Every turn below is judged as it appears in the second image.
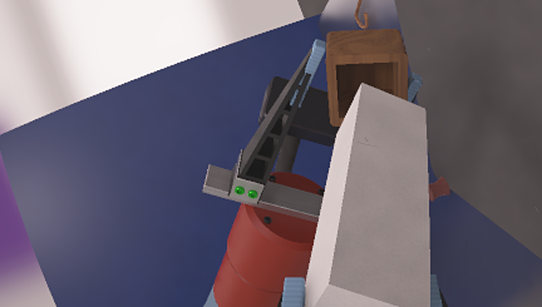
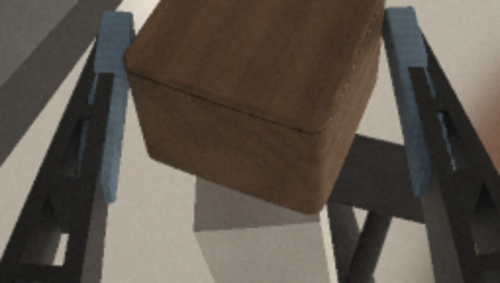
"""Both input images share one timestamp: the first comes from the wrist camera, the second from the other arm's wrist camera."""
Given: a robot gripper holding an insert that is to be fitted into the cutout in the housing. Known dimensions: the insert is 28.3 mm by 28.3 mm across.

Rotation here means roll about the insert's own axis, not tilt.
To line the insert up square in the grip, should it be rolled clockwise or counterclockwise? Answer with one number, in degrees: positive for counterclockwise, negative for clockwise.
-22
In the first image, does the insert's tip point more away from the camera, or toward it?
away
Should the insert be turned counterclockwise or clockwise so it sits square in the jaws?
clockwise
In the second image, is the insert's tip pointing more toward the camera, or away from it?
toward
